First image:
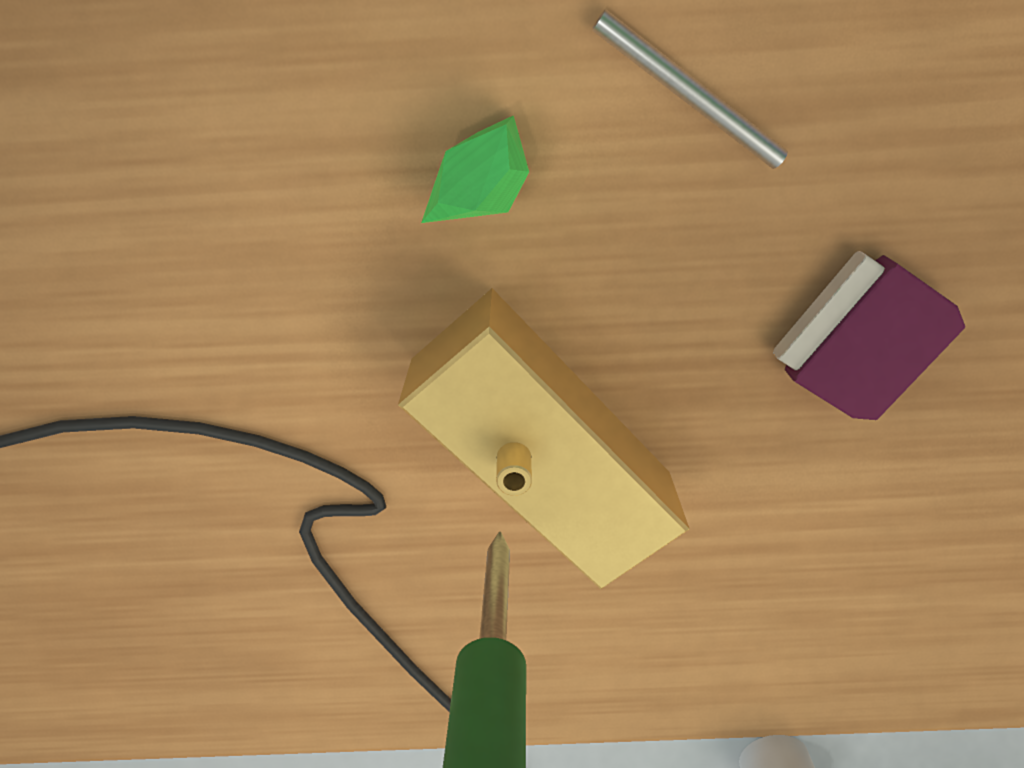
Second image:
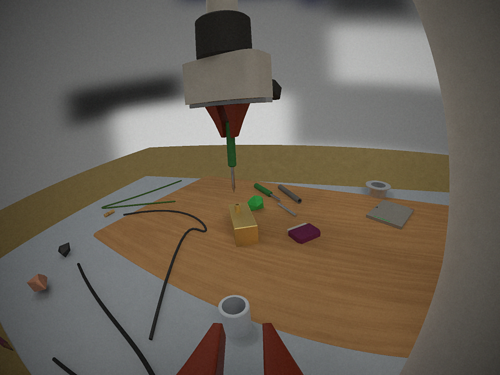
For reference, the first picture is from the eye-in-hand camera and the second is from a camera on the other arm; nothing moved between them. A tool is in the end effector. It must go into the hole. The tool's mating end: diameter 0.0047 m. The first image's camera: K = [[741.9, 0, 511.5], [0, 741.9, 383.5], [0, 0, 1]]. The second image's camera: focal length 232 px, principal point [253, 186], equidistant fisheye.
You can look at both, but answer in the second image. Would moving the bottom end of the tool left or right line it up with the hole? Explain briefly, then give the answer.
Tip at [233, 192], hole at [237, 204]
Gap along the axis ≈ 18.4 mm
Pushed straight in, it lands at [235, 204]
Its miss has a component of 2.1 px left
Scale that way ≈ 0.7 px/mm
Offset = 2.1 / 0.7 = 3.0 mm
So: right
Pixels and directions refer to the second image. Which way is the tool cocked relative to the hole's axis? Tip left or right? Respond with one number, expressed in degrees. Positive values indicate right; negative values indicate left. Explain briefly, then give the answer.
Tip at [233, 192]
50 mm back along its center line: [231, 157]
If it were straight, that would be at [230, 157]
The difference has a component of 0.9 px right
At about 0.74 px/mm, that's 0.9 / 0.74 = 1.2 mm
Its rear end leans asin(1.2 / 50) = 1° that way, so its tip points left
So: -1
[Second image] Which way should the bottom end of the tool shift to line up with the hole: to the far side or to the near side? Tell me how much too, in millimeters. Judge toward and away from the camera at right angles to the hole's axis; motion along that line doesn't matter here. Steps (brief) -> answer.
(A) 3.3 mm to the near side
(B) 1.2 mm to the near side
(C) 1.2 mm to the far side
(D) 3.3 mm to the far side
The second image: tip at [233, 192], hole at [237, 204]
The first image: tip at [499, 532], hole at [514, 481]
Let g be the gap along the axis, d the offset away from the second image's camera, and s the offset to the right in the second image
s ≈ -3.0 mm
In the second image it looks 17.2 mm out along the axis: 0.91 g + 0.41 d = 17.2
In the first image it looks 10.8 mm out along the axis: 0.55 g - 0.67 d - 0.5 s = 10.8
Solving: g = 18.4 mm, d = 1.2 mm
So: B
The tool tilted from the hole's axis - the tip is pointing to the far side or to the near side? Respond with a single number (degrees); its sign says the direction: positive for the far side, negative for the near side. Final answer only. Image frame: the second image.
-4
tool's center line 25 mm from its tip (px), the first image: [494, 609]
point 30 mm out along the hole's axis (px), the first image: [514, 565]
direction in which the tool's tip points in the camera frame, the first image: [0.02, -0.37, 0.93]
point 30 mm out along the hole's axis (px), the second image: [235, 184]
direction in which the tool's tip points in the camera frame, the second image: [0.04, 0.96, 0.28]
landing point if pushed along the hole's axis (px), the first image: [501, 484]
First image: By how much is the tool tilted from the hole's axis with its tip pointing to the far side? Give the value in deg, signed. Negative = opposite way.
4
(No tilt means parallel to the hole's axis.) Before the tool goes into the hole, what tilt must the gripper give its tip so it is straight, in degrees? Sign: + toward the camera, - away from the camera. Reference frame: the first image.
+4°
